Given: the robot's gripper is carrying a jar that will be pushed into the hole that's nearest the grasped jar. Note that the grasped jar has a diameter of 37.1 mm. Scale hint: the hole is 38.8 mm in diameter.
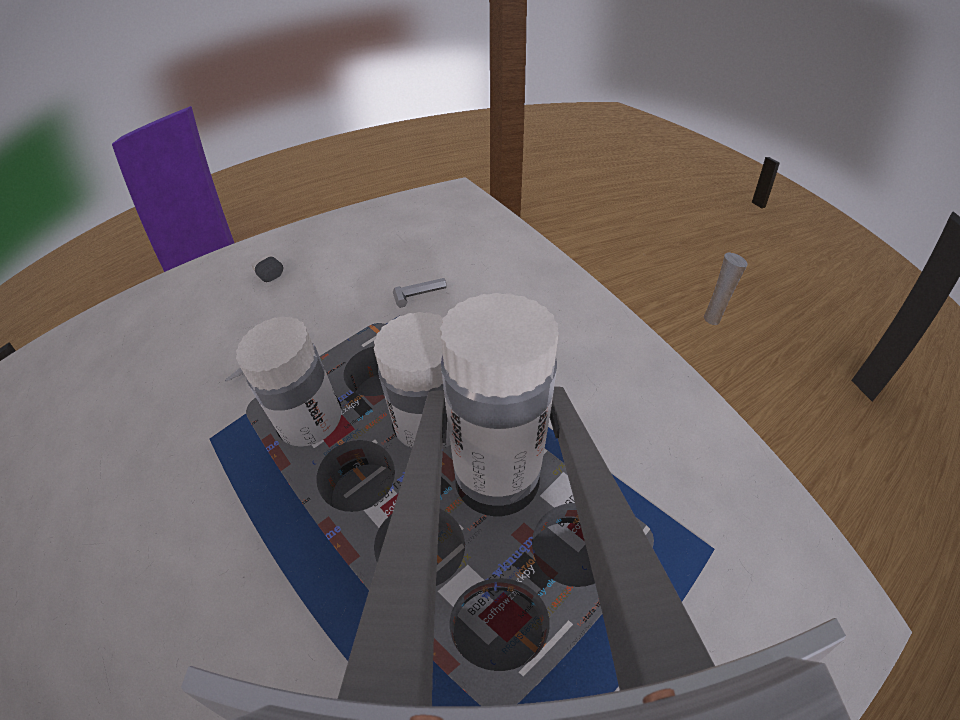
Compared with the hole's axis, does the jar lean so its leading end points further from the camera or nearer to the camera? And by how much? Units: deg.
nearer, 3.5°
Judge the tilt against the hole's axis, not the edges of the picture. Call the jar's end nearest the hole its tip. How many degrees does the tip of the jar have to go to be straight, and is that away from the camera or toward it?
3.5°, away from the camera
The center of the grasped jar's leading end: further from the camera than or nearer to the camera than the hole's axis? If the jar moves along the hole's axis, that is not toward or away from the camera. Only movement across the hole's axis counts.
nearer
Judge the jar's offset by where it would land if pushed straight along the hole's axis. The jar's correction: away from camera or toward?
Away from the camera.
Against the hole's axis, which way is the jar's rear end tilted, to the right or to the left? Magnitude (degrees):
left, 0.7°
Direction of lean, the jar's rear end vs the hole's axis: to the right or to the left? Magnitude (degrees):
left, 0.7°
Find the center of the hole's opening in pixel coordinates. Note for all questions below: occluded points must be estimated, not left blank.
[497, 477]
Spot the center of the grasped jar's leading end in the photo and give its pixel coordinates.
[497, 470]
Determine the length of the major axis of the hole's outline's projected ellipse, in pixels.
85 px
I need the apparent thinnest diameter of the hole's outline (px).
74 px
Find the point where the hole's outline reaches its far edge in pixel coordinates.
[498, 441]
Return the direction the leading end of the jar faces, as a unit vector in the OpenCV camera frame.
[0.02, 0.73, 0.68]
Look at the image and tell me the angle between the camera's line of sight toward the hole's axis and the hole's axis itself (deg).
27.5°
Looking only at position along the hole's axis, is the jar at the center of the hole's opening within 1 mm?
no
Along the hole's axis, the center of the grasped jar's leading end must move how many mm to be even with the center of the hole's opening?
9.2 mm
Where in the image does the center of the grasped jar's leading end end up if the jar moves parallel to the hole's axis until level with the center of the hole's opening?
[496, 479]
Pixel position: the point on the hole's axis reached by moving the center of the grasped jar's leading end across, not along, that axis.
[497, 467]
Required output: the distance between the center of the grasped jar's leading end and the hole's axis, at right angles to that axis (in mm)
1.2 mm
